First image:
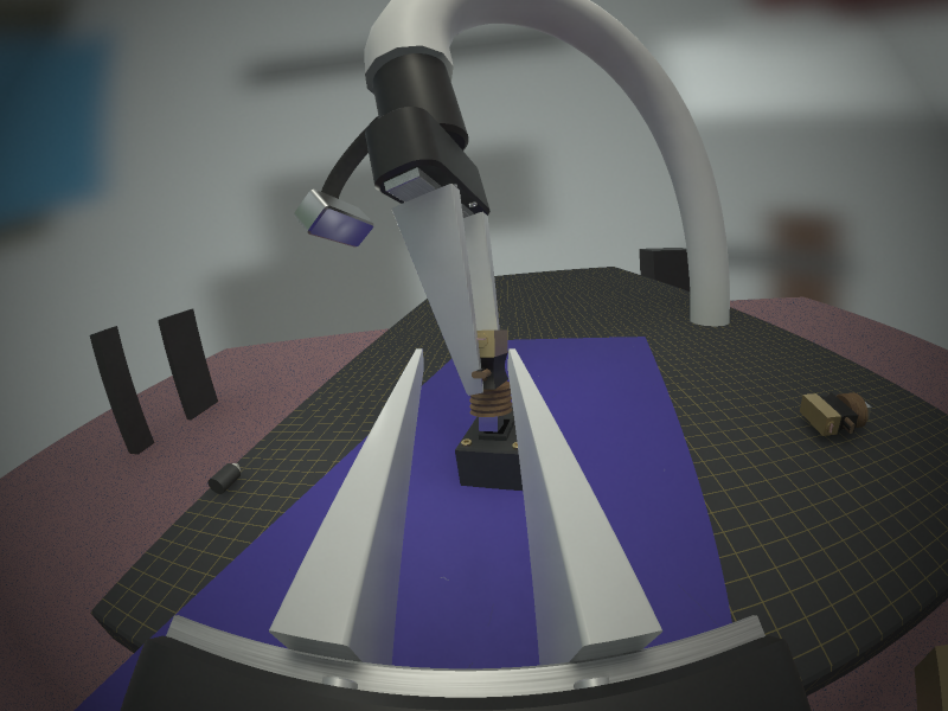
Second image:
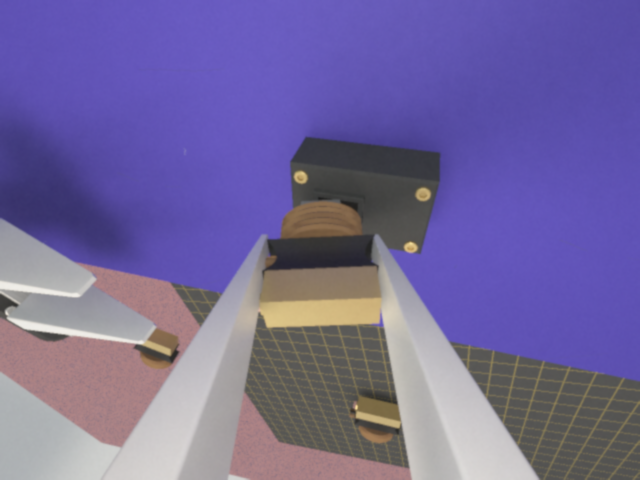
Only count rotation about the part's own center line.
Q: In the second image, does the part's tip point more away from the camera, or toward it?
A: Away
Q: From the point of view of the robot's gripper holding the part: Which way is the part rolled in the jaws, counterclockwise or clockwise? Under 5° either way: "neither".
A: neither
